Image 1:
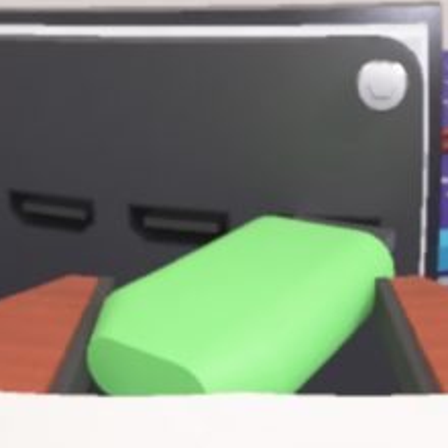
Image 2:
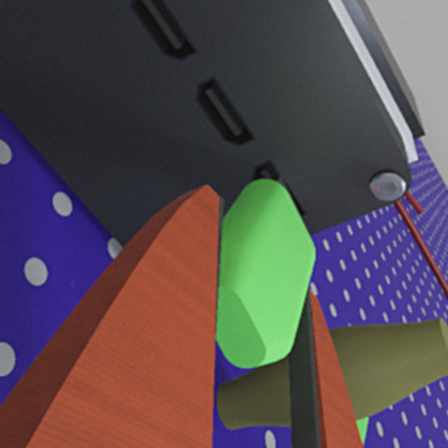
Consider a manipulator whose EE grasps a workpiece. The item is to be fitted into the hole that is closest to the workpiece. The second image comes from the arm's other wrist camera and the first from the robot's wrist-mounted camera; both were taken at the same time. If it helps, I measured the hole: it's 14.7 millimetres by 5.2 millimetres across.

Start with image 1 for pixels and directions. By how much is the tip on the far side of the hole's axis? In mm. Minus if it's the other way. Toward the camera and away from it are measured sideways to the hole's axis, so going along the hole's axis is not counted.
-2
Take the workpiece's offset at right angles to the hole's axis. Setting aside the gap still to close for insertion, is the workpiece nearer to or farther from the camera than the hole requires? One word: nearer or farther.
nearer
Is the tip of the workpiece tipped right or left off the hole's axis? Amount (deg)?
right, 16 degrees
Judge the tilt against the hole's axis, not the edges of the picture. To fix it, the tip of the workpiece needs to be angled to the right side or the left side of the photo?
It needs to be angled to the left side.
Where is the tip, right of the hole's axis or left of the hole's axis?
right
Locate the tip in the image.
(345, 237)
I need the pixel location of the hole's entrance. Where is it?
(324, 236)
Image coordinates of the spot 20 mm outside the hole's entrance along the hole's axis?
(298, 300)
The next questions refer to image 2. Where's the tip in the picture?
(286, 208)
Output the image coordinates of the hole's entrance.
(276, 192)
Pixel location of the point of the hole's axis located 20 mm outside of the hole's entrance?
(267, 260)
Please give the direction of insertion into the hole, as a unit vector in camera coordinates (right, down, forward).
[0.11, -0.50, 0.86]
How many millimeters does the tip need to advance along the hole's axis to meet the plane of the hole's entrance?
2 mm
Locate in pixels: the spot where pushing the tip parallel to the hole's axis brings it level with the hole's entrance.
(286, 202)
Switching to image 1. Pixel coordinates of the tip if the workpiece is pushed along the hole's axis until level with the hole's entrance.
(346, 232)
